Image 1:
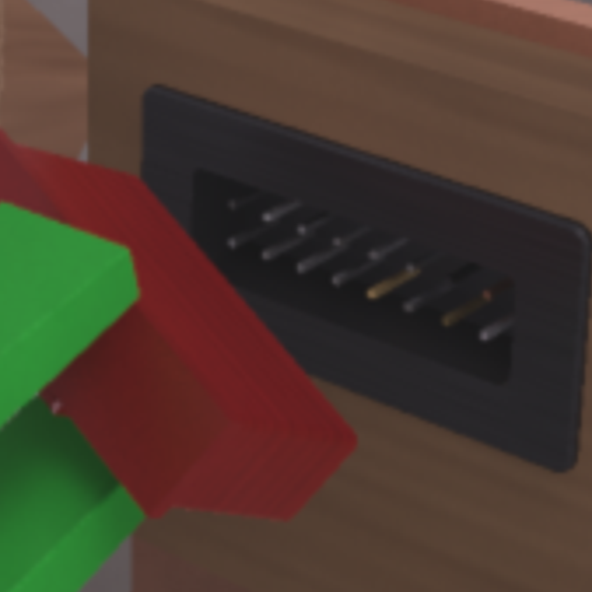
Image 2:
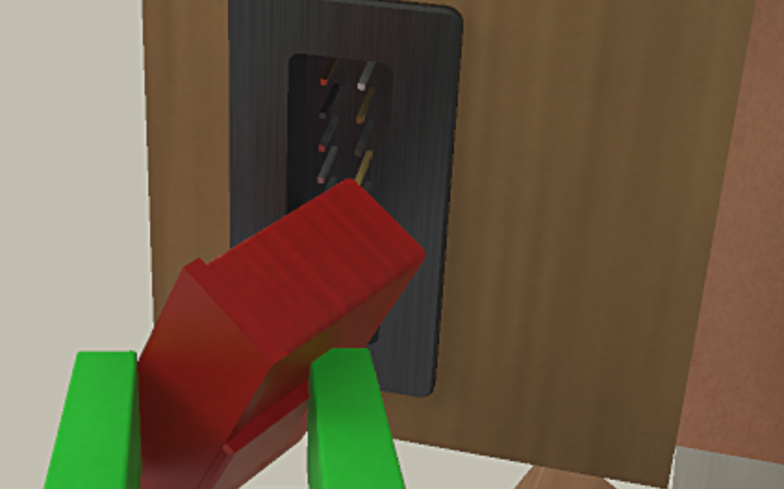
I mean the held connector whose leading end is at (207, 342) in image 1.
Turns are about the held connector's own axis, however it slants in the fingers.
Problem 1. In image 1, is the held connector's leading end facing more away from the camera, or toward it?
Away
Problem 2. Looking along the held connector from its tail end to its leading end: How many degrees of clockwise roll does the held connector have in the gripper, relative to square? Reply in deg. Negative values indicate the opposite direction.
25
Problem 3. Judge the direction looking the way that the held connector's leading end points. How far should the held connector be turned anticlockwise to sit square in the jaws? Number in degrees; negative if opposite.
25
